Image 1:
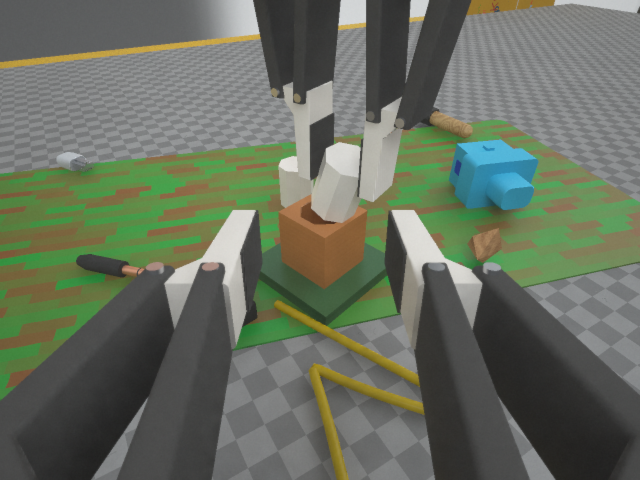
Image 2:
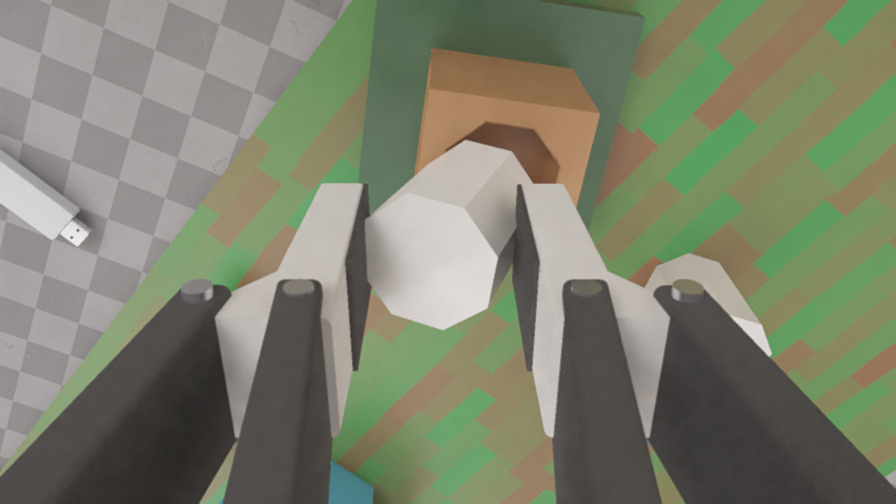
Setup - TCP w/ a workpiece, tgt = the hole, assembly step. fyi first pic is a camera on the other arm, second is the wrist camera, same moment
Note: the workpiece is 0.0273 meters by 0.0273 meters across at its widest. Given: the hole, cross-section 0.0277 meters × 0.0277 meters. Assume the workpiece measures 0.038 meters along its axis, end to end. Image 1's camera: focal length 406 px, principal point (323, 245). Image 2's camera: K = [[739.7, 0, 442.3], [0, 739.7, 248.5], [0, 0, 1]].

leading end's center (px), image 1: (332, 205)
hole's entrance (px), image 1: (323, 211)
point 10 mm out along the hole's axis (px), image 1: (323, 197)
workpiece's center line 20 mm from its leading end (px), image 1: (341, 182)
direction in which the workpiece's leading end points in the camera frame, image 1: [-0.24, 0.60, 0.76]
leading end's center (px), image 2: (478, 199)
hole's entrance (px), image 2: (499, 180)
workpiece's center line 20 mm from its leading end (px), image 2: (453, 230)
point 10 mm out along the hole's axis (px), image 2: (502, 197)
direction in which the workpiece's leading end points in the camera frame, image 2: [0.32, -0.39, 0.86]
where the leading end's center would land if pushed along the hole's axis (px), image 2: (477, 191)
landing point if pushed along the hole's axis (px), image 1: (332, 211)

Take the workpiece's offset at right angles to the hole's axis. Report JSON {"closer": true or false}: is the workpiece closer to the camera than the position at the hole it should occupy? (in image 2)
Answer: {"closer": false}

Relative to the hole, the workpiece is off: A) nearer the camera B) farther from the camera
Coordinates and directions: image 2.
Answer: B

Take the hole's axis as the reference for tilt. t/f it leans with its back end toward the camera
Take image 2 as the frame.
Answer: true

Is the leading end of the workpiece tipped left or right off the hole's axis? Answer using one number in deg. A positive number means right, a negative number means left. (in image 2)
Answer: +18

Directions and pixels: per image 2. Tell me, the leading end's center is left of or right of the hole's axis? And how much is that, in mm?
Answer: 6 mm left

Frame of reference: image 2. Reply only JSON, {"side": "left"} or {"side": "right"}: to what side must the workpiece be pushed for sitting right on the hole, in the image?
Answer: {"side": "right"}
